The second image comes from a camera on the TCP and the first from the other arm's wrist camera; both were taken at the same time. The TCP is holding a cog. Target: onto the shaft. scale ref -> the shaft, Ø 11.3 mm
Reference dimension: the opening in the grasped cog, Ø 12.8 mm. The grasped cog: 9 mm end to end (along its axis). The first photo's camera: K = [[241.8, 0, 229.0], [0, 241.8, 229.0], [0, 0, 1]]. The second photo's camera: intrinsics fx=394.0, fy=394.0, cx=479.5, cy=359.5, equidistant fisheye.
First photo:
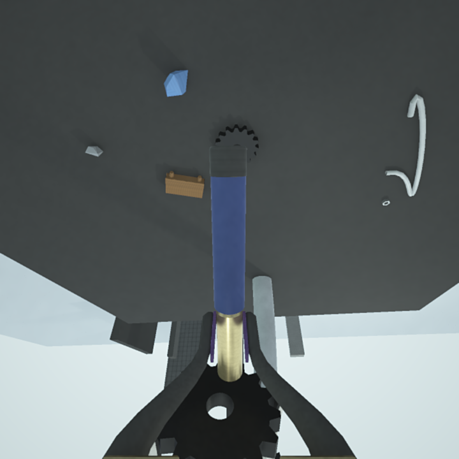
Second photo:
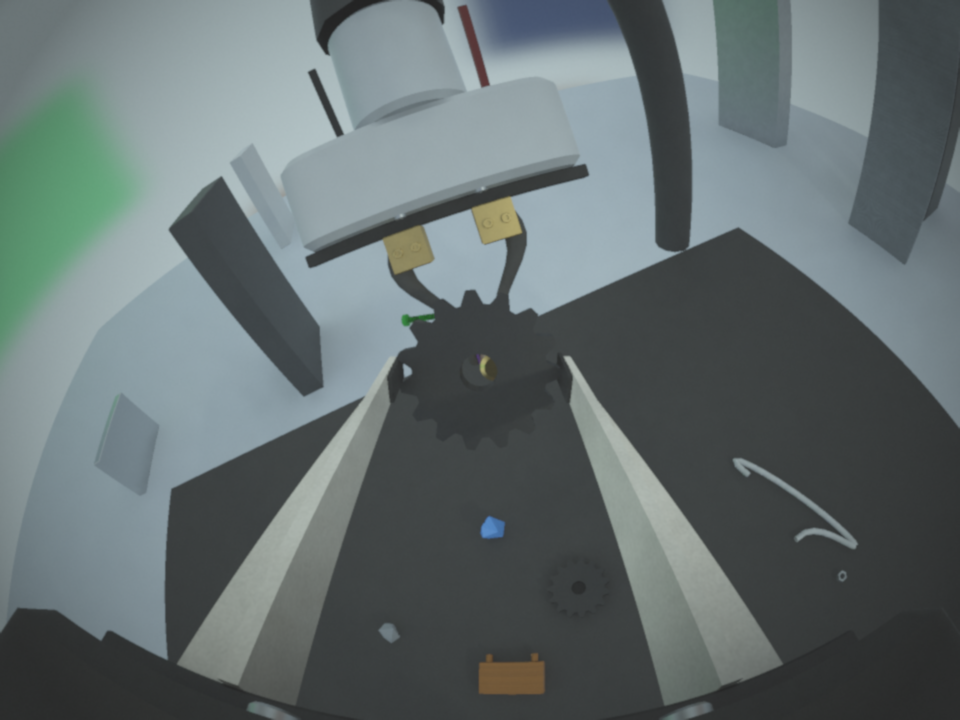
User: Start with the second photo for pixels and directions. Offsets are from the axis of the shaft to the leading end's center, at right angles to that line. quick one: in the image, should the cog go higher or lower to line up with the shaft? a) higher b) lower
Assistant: b
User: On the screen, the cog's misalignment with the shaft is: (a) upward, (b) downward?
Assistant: (a) upward
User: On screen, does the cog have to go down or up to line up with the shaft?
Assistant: Down
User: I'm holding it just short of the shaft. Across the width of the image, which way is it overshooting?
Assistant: To the left.
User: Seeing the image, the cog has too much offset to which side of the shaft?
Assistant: The left
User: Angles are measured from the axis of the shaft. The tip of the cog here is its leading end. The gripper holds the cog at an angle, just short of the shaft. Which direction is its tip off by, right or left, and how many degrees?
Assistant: Right, 3 degrees
